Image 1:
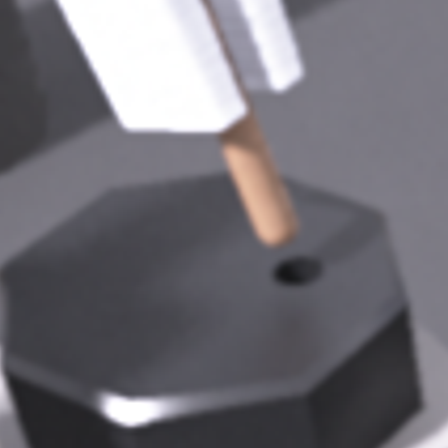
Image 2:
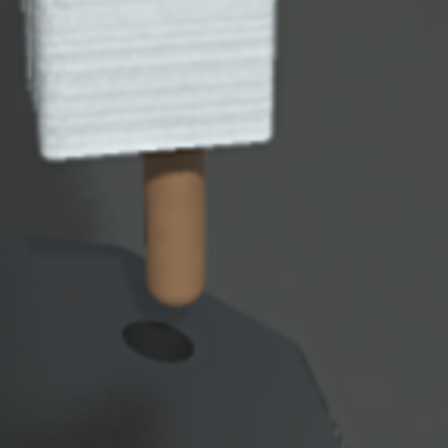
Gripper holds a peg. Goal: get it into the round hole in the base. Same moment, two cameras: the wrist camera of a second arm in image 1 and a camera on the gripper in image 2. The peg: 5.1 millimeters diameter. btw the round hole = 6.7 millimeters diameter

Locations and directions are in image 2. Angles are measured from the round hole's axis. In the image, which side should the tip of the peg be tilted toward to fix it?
Left

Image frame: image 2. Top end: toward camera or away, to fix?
away

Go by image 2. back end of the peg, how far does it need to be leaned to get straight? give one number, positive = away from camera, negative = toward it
+5°

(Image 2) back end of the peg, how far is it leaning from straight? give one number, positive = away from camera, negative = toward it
-5°

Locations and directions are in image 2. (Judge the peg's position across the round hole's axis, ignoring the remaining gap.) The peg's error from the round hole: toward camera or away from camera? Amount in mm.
Toward camera, 1.3 mm.

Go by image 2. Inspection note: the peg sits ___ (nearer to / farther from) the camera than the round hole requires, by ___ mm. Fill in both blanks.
Nearer to, 1.3 mm
